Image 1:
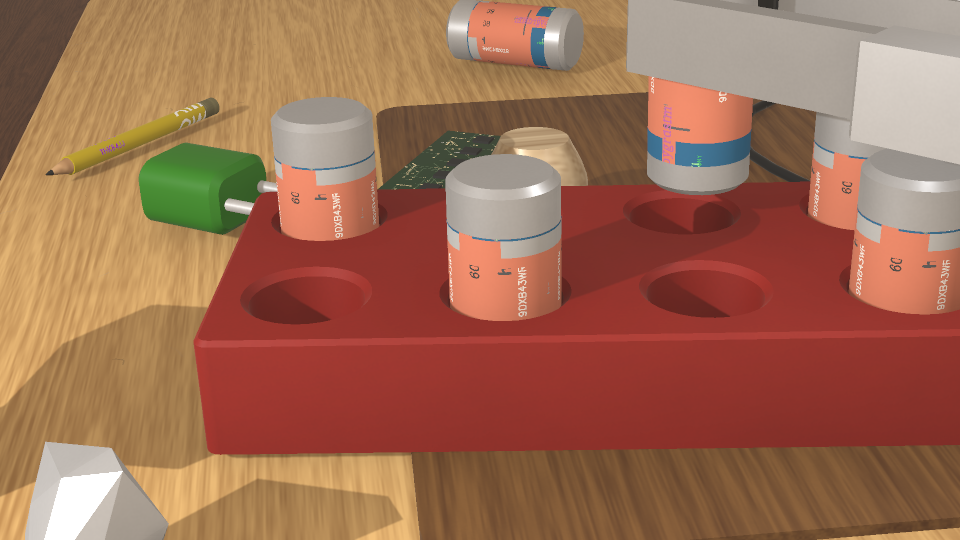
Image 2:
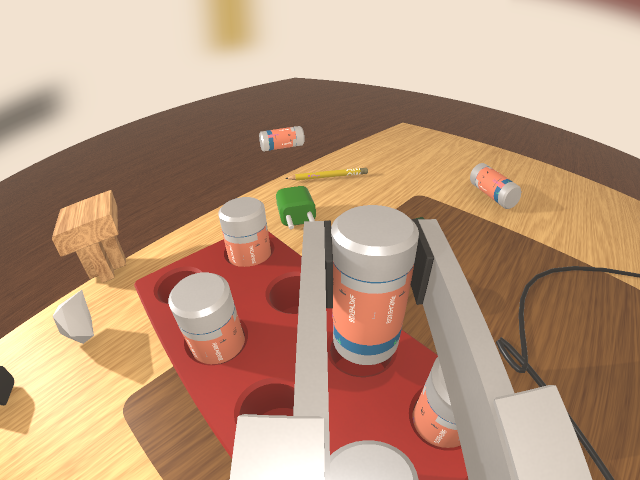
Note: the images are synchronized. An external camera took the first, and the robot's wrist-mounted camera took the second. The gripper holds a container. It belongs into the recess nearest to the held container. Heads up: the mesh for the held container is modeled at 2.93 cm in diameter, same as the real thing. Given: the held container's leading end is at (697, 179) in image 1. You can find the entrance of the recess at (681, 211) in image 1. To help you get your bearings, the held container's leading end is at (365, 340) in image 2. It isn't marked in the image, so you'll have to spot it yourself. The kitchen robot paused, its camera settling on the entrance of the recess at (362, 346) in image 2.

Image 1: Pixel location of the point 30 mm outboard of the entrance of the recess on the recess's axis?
(685, 114)

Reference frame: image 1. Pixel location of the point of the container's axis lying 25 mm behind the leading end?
(700, 97)

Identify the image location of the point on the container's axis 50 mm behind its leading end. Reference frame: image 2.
(373, 252)

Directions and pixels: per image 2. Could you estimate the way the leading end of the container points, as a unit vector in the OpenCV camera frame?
[0.03, 0.82, 0.58]

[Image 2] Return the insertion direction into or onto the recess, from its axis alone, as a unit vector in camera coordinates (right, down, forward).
[0.02, 0.81, 0.58]

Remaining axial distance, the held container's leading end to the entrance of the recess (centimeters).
1.10 cm

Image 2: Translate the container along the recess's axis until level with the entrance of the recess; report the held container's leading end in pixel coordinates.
(364, 354)

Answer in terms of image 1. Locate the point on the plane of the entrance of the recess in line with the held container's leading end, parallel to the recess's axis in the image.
(695, 214)

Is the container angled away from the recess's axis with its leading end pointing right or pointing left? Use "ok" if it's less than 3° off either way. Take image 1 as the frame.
ok

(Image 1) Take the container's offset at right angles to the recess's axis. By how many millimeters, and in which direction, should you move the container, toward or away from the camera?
1.9 mm away from the camera

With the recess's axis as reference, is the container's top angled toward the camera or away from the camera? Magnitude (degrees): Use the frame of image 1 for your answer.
0°

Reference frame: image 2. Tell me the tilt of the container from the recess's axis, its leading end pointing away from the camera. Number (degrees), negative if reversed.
0
